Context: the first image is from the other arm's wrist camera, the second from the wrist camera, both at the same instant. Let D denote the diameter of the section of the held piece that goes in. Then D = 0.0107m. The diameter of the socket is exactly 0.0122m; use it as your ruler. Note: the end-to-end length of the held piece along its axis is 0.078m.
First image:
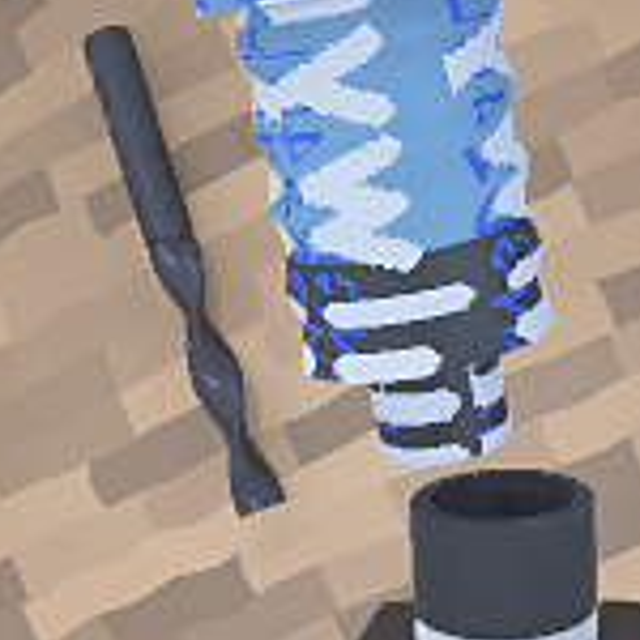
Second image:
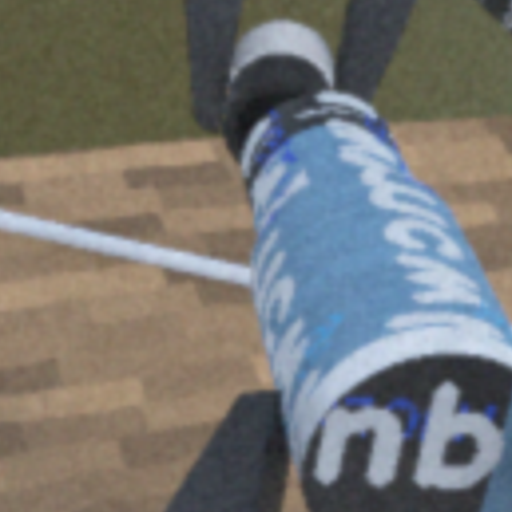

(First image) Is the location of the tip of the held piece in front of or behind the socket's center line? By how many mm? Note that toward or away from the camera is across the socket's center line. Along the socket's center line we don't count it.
in front, 2 mm
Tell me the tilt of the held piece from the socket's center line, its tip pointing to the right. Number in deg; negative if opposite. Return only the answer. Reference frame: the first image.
+8
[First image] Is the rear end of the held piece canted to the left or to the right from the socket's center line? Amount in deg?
left, 8°
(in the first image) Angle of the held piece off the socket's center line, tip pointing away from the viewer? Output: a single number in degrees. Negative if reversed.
+3
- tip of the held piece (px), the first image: (447, 442)
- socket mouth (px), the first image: (502, 495)
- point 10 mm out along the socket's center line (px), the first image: (498, 379)
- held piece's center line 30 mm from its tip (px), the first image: (379, 81)
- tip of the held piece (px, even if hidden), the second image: (310, 138)
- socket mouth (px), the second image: (278, 130)
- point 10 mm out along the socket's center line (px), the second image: (276, 162)
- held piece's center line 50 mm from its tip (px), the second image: (376, 317)
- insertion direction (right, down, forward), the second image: [-0.14, -0.60, 0.79]
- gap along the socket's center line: 5 mm
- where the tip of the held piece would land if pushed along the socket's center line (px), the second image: (310, 122)
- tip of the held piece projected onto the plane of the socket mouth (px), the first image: (450, 503)
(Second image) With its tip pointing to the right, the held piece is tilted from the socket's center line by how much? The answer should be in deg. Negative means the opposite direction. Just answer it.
-8
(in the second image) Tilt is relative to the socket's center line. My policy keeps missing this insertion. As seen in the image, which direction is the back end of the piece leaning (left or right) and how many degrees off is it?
Right, 8 degrees
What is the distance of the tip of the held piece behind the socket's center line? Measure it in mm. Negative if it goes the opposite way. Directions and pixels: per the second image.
-1
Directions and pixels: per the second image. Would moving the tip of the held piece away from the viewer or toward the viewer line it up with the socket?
away
